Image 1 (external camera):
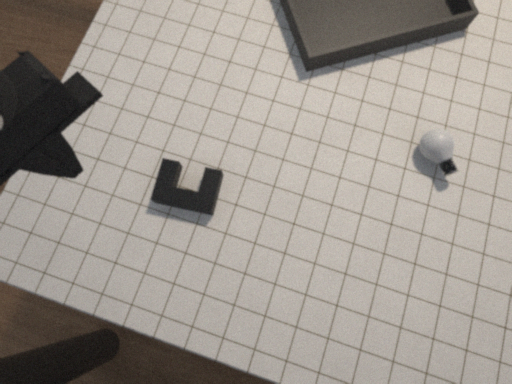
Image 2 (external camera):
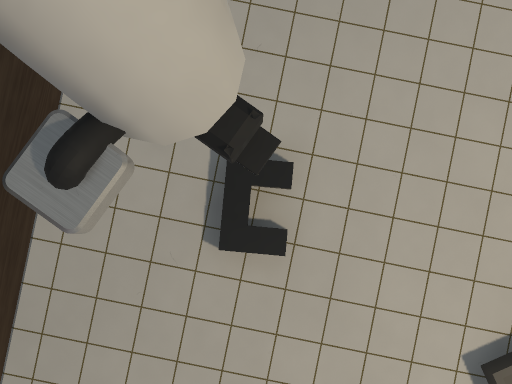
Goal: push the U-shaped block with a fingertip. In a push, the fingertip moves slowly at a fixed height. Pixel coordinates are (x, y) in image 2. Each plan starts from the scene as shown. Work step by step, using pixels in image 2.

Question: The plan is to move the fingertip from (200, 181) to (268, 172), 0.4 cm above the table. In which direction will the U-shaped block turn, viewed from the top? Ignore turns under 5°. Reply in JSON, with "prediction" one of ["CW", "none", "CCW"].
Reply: Center of mass: (251, 205)
Looking along the push, its line passes 2.4 cm left of the center of mass.
Pushing on the left turns it clockwise.
Answer: {"prediction": "CW"}

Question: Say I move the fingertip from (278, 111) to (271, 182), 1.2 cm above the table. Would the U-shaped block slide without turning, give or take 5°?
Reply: Center of mass: (251, 205)
Looking along the push, its line passes 1.4 cm left of the center of mass.
Pushing on the left turns it clockwise.
Answer: No

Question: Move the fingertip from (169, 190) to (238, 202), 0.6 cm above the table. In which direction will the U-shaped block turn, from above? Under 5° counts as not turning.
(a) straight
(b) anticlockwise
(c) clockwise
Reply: Center of mass: (251, 205)
Looking along the push, its line passes 0.1 cm left of the center of mass.
That leaves almost no lever to turn it.
Answer: a

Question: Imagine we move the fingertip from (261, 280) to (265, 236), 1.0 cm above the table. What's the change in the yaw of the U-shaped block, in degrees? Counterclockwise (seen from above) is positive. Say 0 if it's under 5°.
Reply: Center of mass: (251, 205)
Looking along the push, its line passes 1.3 cm right of the center of mass.
Pushing on the right turns it counterclockwise.
Answer: 6

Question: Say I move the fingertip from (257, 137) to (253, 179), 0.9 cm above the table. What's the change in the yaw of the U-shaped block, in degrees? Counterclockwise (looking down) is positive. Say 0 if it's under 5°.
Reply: Center of mass: (251, 205)
The line of the push goes through the center of mass.
That leaves almost no lever to turn it.
Answer: 0
